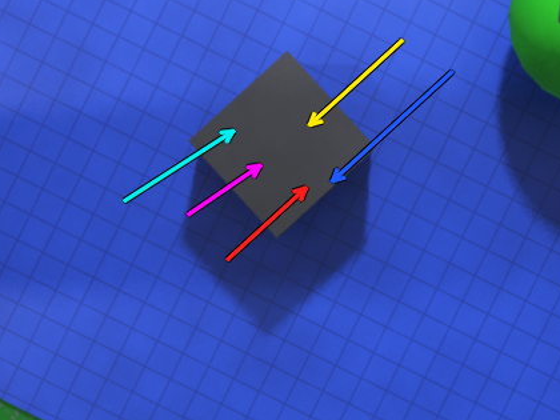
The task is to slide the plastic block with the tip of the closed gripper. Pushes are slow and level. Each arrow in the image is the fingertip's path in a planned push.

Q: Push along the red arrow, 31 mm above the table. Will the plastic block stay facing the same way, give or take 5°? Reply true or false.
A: false
